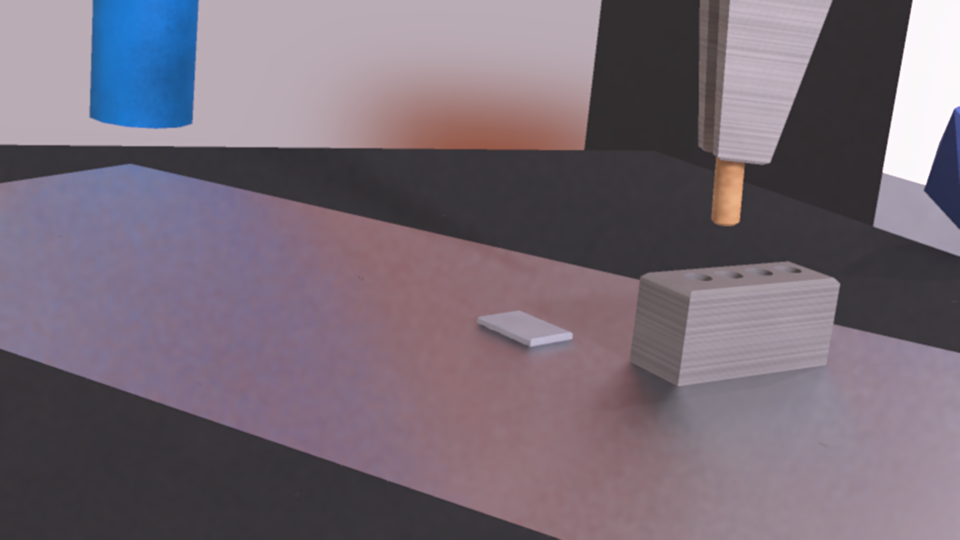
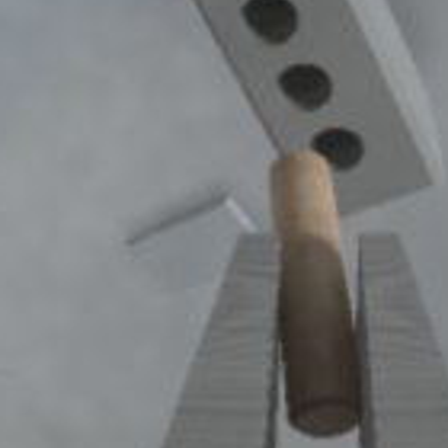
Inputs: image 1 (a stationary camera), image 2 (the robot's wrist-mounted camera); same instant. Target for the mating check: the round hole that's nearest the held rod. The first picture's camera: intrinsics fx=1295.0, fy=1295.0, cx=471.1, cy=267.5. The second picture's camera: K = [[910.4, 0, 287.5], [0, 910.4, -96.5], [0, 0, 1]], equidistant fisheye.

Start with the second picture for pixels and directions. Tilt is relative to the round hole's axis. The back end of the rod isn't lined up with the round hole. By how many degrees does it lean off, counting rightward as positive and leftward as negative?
+5°
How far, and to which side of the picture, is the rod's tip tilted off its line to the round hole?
5° to the left
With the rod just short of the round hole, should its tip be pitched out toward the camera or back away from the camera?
Back away from the camera
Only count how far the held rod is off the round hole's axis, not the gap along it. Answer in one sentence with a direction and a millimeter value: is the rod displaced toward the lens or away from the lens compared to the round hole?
It is displaced 4 mm away from the lens.
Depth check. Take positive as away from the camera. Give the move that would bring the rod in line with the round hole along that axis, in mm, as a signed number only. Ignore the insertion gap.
-4
